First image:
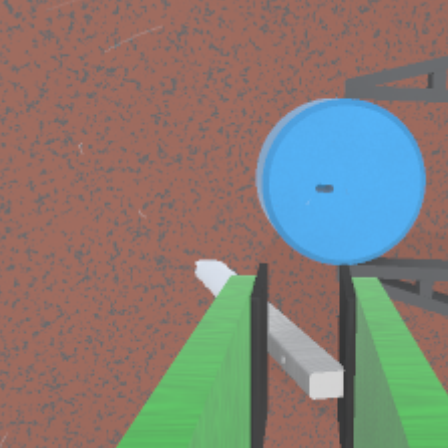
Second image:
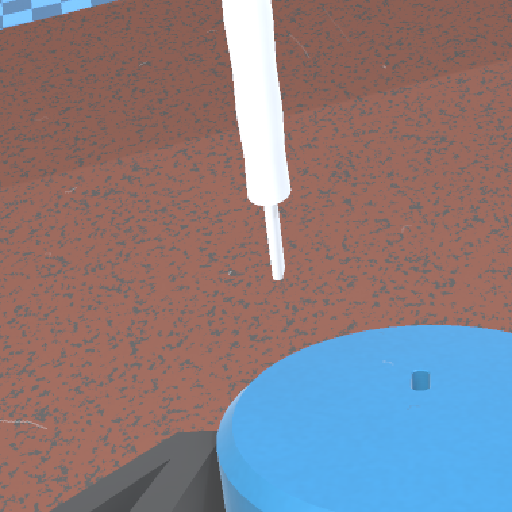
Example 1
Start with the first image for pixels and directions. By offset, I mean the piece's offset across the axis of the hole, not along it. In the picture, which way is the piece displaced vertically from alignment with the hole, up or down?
Down

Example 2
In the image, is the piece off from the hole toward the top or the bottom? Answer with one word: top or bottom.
bottom

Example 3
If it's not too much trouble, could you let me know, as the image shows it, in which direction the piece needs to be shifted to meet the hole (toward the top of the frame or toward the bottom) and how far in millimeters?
Toward the top of the frame, 16 mm

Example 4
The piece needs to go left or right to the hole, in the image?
Right

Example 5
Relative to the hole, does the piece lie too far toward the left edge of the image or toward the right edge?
It lies too far toward the left edge.

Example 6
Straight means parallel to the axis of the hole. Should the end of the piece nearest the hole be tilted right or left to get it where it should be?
right
